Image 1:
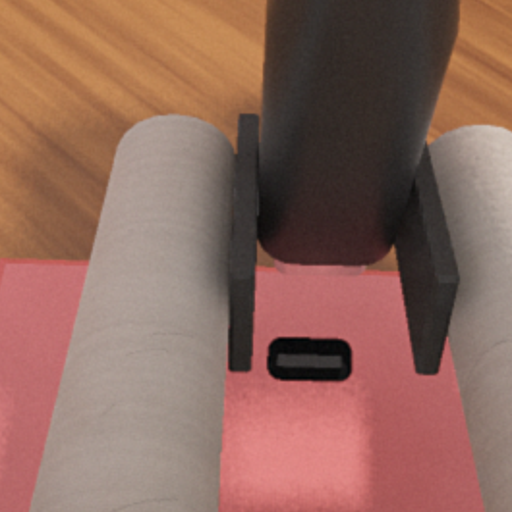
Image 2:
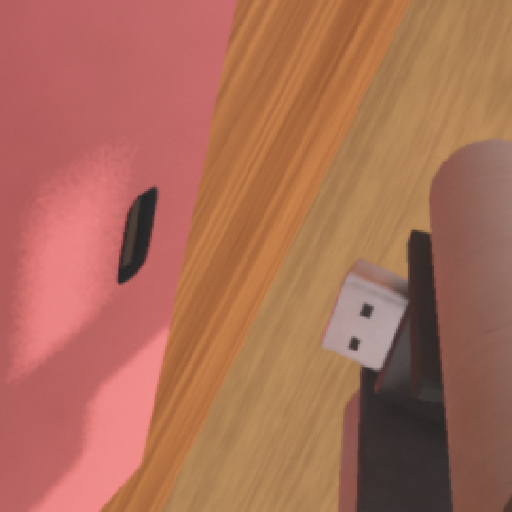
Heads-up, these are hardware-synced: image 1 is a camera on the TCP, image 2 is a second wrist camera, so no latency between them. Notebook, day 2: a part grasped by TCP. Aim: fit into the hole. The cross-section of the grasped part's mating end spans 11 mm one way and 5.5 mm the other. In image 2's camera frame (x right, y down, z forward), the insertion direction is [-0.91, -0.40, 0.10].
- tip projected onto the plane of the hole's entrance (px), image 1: [309, 329]
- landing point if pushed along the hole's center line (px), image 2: [159, 220]

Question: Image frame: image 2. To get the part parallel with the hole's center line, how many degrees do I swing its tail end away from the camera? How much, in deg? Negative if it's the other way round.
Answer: -2
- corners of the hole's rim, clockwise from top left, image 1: [267, 336], [352, 338], [353, 382], [266, 380]
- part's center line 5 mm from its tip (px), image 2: [380, 320]

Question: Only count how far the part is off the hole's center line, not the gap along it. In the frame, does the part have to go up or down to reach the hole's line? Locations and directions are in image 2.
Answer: It has to go down in the frame.

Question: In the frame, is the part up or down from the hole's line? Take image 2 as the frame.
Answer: It's up from the line in the frame.
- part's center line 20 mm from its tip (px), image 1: [335, 161]

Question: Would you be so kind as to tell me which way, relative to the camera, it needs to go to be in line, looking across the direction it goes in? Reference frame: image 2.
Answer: Toward the camera

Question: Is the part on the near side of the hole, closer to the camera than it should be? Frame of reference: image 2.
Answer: No
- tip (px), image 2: [339, 301]
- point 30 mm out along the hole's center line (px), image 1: [324, 261]
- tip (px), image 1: [319, 255]
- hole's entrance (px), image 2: [137, 236]
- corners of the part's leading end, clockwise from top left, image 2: [360, 251], [334, 325], [317, 351], [344, 275]
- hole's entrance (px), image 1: [309, 359]
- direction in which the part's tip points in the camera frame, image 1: [-0.07, 0.61, 0.79]
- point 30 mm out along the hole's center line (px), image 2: [385, 349]

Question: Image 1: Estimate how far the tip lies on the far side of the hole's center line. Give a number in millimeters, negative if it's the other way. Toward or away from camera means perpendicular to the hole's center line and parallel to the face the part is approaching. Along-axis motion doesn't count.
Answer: 4.3

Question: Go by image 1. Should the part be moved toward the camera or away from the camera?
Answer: toward the camera

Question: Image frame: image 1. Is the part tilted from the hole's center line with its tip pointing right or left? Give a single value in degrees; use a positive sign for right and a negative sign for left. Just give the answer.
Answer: -1
